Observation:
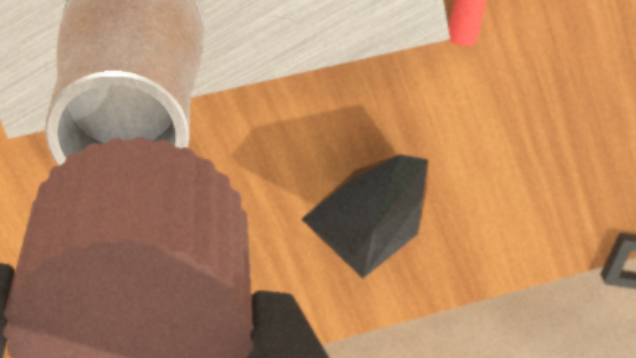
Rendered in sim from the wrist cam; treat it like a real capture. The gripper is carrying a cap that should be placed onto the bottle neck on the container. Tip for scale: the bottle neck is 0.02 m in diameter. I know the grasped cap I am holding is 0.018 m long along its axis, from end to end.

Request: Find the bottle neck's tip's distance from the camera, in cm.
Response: 14.0 cm
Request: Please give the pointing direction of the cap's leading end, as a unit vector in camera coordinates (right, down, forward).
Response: [0.07, -0.49, 0.87]
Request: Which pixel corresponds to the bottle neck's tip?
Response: [116, 136]
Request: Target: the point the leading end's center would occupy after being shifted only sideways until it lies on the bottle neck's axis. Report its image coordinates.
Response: [99, 250]
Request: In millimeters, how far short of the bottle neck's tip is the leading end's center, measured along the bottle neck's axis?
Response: 24.7 mm
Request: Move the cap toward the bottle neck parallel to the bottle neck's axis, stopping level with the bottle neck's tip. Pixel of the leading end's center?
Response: [150, 116]
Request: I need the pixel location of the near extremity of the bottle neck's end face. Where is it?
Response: [123, 76]
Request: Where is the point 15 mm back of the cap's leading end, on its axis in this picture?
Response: [129, 319]
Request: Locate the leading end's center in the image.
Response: [138, 228]
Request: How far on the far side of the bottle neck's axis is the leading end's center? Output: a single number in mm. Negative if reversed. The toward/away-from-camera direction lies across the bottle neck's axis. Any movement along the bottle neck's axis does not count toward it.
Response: -3.9
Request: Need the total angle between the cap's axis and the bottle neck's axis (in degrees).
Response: 0 degrees
